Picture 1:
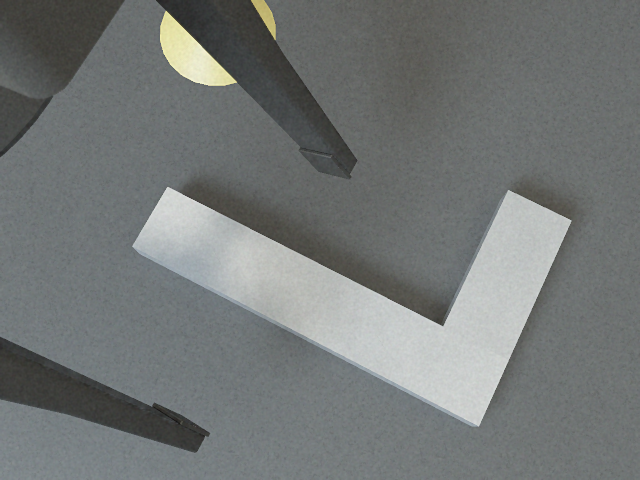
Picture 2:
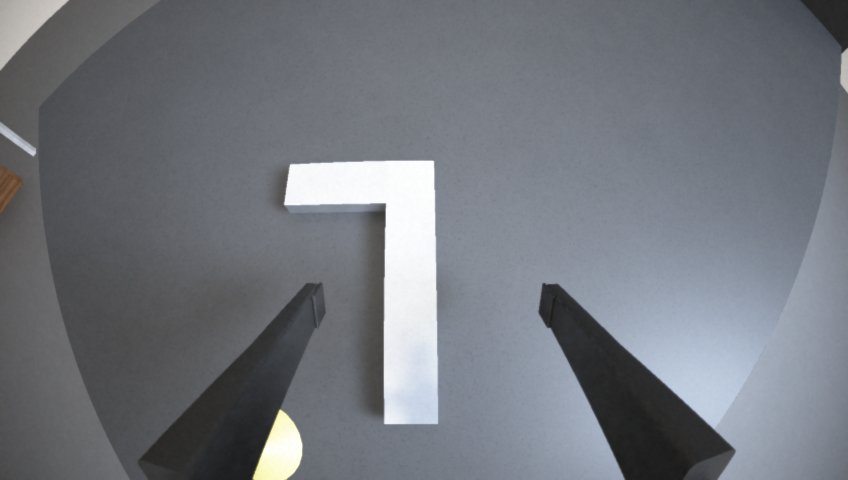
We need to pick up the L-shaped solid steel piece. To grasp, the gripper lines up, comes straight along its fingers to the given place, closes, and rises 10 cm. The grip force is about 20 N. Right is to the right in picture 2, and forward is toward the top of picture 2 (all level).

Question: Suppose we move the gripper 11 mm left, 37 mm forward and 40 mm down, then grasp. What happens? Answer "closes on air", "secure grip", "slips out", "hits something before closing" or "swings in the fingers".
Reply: secure grip

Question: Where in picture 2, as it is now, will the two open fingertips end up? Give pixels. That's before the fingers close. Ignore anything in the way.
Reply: (327, 247) and (498, 248)

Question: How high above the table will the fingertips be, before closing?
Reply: 12 mm
